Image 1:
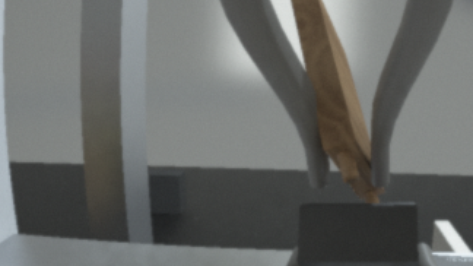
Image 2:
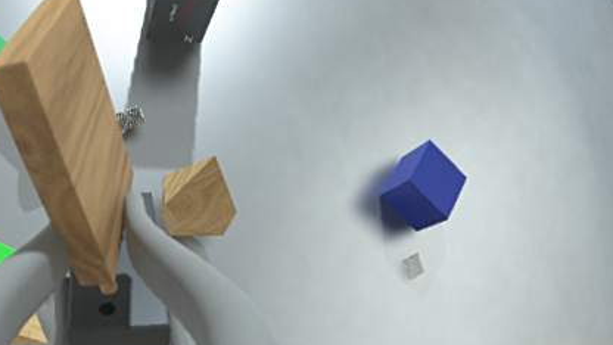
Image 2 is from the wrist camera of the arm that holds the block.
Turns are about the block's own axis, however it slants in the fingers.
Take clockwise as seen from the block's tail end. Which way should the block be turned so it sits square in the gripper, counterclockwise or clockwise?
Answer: Counterclockwise
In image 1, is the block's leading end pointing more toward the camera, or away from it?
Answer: Toward
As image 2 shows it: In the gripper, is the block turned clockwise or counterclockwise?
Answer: Clockwise
